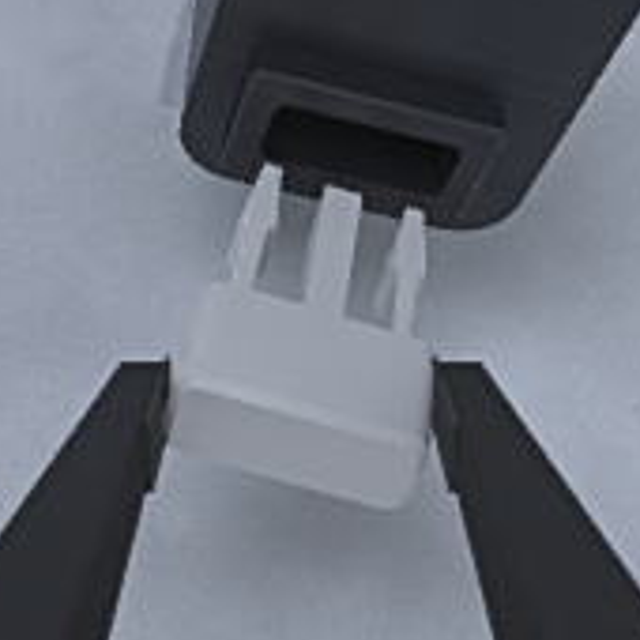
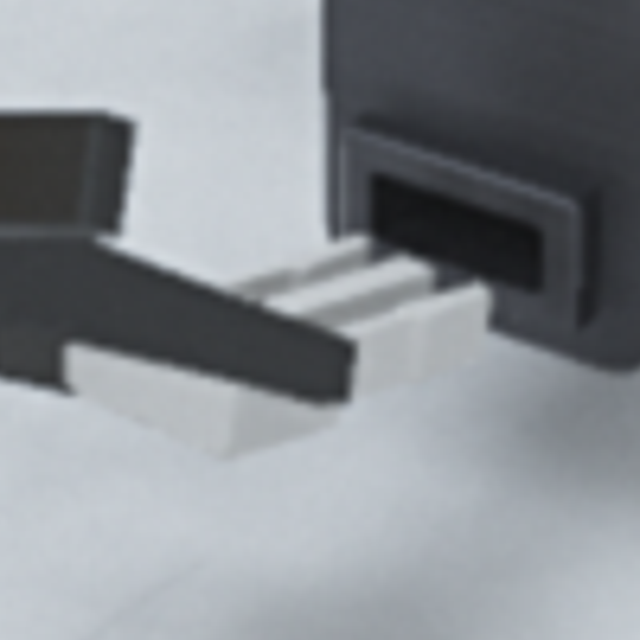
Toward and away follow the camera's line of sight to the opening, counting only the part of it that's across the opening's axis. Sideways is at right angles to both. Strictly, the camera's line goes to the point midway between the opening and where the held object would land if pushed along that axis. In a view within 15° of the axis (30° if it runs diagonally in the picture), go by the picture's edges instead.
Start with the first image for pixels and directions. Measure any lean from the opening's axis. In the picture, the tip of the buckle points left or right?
right
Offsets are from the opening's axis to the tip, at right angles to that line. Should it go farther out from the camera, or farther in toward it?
Farther in toward the camera, 5 mm.
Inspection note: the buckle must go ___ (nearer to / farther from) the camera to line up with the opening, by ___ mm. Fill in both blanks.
Nearer to, 5 mm
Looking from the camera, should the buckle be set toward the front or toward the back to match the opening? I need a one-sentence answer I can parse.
It should be set toward the front.
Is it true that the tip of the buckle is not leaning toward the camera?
Yes
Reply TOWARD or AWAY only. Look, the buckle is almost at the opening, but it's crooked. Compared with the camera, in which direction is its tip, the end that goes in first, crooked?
AWAY
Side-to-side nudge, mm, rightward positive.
3 mm
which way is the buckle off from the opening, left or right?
left
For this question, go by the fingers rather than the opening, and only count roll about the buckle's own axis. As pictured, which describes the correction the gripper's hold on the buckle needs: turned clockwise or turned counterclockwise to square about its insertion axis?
It needs to be turned counterclockwise.
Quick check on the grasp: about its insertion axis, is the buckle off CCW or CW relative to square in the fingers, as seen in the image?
CW
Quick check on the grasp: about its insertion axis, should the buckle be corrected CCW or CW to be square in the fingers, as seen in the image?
CCW
